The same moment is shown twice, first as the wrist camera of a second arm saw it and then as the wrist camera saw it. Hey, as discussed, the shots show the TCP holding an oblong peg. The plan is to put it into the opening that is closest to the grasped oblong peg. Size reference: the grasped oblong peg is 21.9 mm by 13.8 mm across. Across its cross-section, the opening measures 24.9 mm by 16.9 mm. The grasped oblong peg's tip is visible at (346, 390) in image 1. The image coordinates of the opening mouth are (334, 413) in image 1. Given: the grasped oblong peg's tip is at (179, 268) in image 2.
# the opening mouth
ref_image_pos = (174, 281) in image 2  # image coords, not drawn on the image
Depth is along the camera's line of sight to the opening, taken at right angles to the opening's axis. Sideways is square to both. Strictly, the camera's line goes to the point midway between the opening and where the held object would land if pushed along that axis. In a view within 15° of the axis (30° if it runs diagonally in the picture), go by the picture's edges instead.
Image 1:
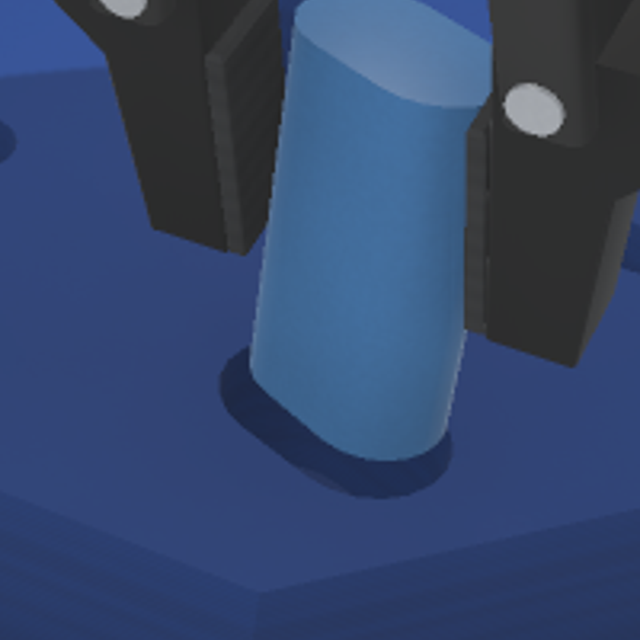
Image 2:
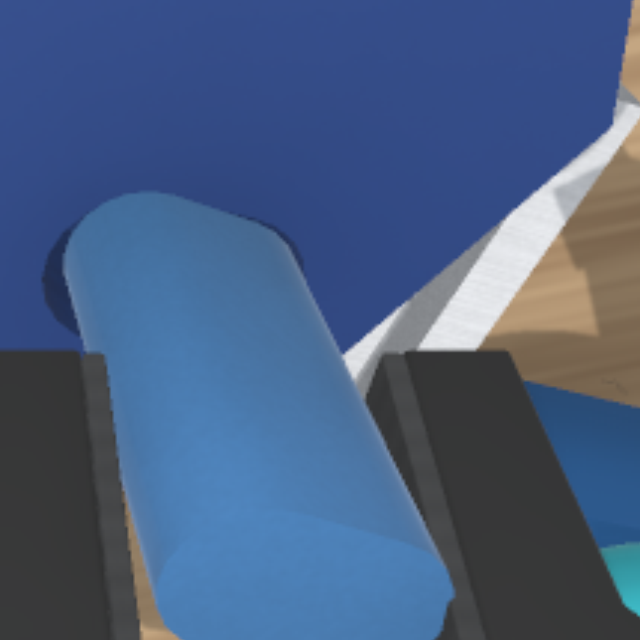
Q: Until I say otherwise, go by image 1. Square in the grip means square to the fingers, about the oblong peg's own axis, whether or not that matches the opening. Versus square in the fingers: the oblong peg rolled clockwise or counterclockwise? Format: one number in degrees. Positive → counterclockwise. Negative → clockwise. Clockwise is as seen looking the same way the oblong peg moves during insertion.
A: -22.6
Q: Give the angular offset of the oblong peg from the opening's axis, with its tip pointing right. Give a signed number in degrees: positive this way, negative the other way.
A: 0.7
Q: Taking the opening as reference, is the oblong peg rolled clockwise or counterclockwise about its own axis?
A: clockwise
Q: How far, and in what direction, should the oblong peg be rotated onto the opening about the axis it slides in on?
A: 5.2 degrees counterclockwise
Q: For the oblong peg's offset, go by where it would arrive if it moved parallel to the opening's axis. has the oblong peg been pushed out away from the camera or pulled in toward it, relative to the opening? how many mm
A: pushed out away from the camera, 2 mm
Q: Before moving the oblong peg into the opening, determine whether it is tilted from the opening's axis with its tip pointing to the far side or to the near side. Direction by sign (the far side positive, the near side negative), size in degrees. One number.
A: -1.9
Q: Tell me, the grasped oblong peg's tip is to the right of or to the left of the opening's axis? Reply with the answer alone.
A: right
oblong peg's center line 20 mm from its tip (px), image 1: (375, 219)
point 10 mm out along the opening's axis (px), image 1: (349, 333)
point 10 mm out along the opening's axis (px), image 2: (203, 354)
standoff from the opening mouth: 1 mm
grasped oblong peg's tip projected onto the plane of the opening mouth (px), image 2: (176, 260)
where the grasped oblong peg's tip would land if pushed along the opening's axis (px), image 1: (345, 400)
